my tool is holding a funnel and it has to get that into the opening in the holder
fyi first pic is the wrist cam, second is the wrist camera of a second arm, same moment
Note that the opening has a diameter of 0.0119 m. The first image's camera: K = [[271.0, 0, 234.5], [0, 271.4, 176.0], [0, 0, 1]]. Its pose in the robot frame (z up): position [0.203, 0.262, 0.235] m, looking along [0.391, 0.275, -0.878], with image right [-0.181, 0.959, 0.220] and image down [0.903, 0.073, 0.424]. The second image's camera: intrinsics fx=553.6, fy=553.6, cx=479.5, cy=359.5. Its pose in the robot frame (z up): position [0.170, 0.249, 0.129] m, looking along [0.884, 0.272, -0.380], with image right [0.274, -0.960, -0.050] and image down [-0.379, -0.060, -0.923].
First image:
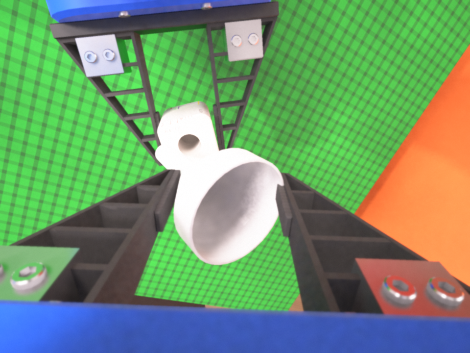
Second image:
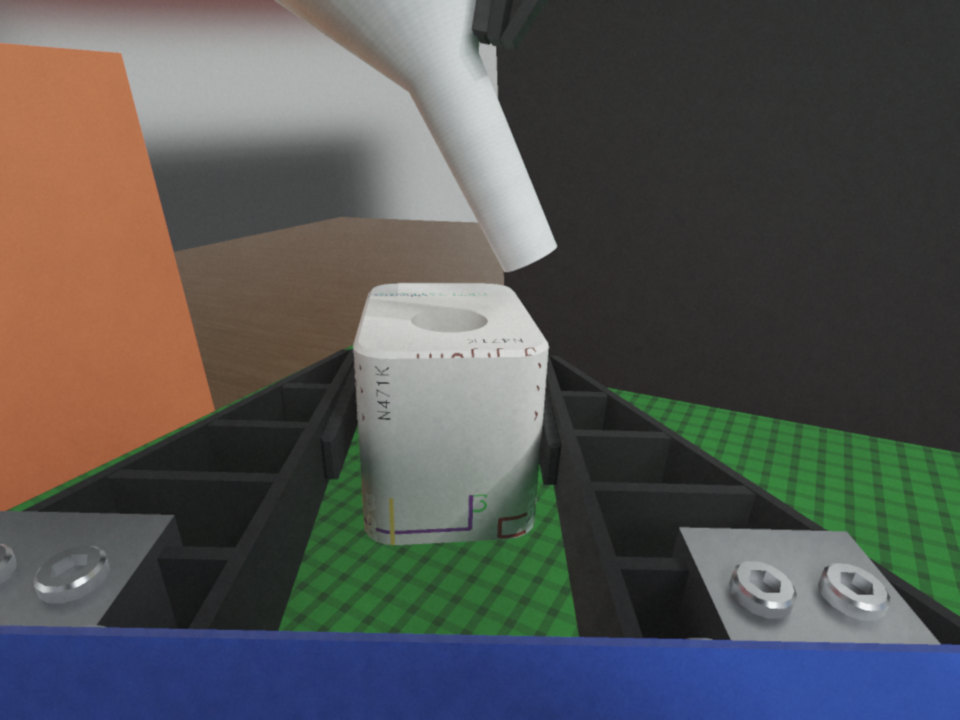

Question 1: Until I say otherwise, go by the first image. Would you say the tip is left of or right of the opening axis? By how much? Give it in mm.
Left, 11.6 mm

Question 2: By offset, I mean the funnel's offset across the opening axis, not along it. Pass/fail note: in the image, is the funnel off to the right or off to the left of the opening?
Off to the left

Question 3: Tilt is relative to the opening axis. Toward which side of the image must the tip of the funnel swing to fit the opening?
Right

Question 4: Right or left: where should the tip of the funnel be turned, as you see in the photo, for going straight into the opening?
right
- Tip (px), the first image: (164, 153)
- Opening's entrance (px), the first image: (189, 145)
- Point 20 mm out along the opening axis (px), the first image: (189, 160)
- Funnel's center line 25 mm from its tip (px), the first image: (189, 173)
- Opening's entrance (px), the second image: (449, 320)
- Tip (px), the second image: (530, 258)
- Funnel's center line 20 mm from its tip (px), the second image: (468, 125)
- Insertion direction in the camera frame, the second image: [-0.03, 0.93, 0.37]
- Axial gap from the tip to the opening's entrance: 10.1 mm
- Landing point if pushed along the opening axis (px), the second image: (526, 324)
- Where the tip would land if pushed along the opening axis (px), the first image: (165, 145)
